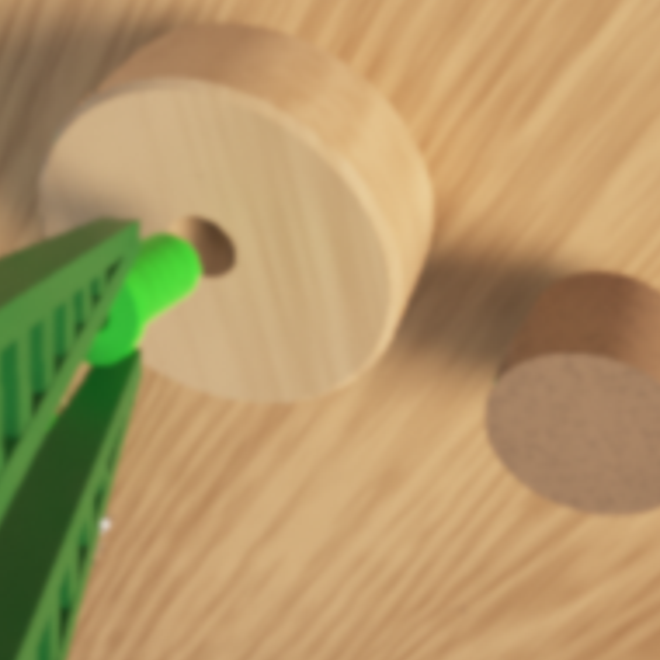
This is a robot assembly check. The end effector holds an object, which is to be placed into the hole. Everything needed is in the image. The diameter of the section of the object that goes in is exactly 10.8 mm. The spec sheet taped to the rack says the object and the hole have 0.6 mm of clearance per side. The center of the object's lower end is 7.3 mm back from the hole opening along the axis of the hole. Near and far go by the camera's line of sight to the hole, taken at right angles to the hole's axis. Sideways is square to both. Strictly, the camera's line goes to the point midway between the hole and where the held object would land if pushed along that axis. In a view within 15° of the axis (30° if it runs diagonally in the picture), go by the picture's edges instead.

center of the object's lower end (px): (166, 266)
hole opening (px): (201, 247)
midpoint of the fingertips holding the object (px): (121, 298)
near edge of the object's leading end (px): (187, 242)
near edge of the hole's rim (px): (218, 224)
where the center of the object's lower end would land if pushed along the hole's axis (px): (187, 238)
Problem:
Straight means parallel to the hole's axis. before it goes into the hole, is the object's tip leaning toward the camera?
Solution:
no
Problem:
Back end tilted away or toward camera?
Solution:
toward
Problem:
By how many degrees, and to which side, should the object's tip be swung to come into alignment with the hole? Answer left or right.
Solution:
12 degrees, left
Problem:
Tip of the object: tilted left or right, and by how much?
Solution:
Right by 12°
